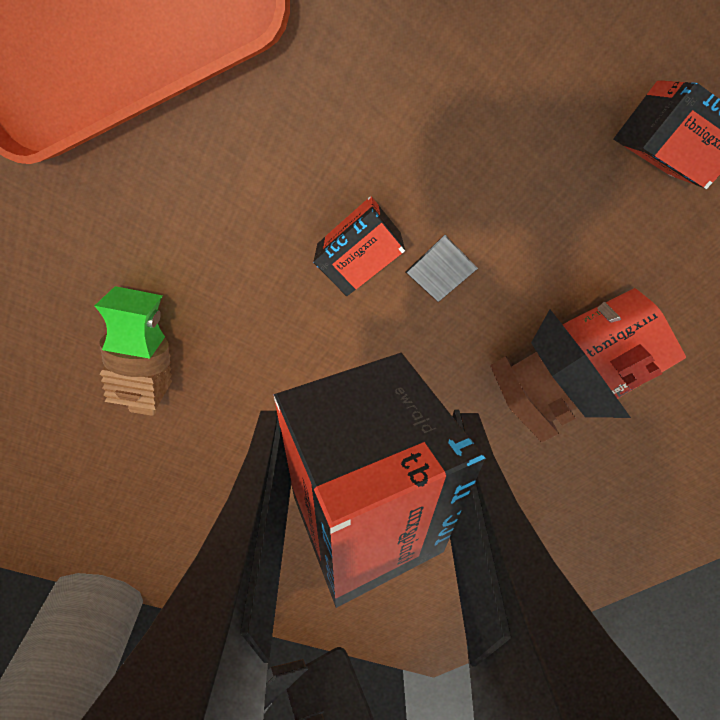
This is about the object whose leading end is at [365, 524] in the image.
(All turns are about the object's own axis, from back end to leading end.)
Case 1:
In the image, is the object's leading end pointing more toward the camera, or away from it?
Away
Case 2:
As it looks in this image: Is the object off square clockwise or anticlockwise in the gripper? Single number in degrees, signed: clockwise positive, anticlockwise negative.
-25.4
